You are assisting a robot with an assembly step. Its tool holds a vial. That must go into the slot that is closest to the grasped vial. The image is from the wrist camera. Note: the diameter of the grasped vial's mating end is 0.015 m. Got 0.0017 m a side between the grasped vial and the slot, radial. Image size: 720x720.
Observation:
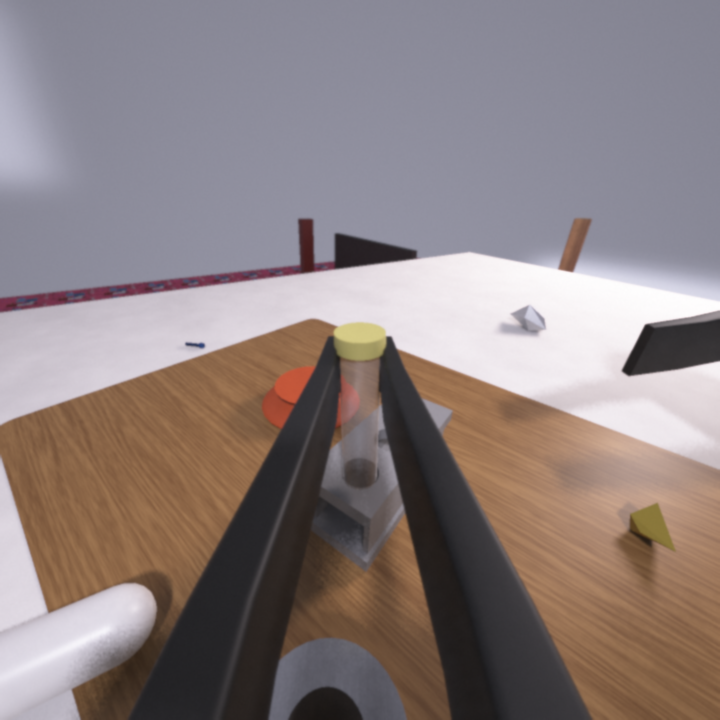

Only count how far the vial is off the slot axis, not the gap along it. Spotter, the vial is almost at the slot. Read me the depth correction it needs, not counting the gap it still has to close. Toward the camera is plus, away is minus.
-9 mm
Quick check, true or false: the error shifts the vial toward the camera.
True
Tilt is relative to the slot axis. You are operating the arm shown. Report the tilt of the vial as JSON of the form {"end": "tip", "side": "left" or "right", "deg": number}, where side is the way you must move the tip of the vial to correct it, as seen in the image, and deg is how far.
{"end": "tip", "side": "left", "deg": 2}
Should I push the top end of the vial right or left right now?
Right
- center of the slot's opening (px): (360, 472)
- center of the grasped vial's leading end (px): (359, 477)
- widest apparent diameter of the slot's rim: 38 px
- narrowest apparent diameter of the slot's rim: 29 px
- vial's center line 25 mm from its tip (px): (359, 434)
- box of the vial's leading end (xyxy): [345, 466, 374, 489]
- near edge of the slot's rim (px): (359, 487)
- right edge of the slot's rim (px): (379, 473)
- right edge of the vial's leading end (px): (374, 478)
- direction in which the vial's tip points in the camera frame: [0.00, 0.88, 0.48]
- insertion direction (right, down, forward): [-0.04, 0.88, 0.47]
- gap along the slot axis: 7 mm
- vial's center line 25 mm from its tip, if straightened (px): (362, 434)
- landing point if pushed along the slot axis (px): (359, 487)
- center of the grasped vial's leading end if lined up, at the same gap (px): (360, 462)
